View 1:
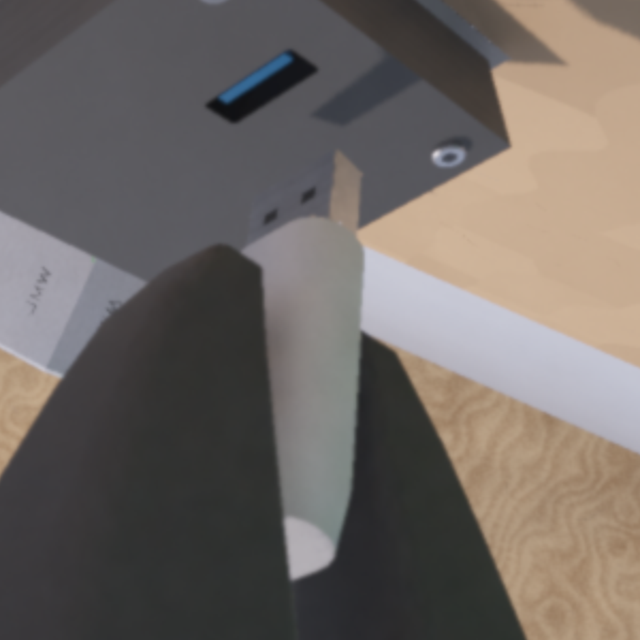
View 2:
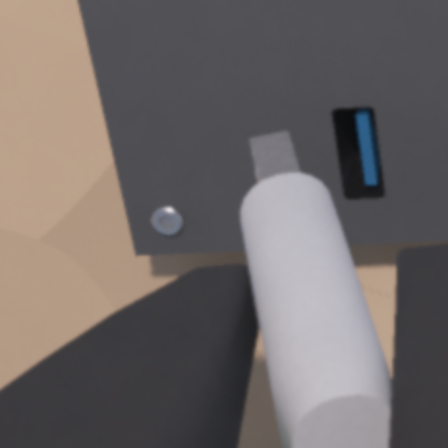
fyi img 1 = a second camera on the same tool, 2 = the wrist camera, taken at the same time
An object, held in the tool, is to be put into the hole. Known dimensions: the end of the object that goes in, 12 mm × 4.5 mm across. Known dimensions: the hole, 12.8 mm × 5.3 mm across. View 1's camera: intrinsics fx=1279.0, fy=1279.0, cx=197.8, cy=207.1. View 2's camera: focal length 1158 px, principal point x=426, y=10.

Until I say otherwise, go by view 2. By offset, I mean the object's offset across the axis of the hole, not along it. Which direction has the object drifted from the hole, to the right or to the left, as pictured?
It has drifted to the left.

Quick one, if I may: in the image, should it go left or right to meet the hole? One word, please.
right
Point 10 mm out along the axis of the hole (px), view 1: x=270, y=160
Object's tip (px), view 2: x=276, y=179

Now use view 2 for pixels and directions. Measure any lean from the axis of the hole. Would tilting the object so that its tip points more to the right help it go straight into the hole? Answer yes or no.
yes

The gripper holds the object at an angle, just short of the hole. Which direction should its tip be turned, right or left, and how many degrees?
Right, 16.2 degrees
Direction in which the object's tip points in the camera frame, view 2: [-0.24, -0.33, 0.91]
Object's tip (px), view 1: x=306, y=184

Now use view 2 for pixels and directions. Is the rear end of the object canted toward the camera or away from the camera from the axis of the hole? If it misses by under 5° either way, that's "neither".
Toward
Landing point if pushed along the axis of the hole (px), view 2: x=288, y=145
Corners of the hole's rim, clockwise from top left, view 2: x=330, y=108, x=374, y=105, x=386, y=198, x=344, y=200

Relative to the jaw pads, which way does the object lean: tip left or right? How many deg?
Left, 12.7°
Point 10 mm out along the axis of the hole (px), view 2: x=348, y=196
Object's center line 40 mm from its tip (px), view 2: x=333, y=400
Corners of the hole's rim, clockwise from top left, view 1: x=202, y=105, x=290, y=47, x=321, y=69, x=234, y=125
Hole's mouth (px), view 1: x=261, y=87
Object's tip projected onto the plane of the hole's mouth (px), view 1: x=298, y=127
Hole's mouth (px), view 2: x=358, y=153

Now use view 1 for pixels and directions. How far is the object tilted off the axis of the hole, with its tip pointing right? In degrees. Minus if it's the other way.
10.0

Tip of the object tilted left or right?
Right
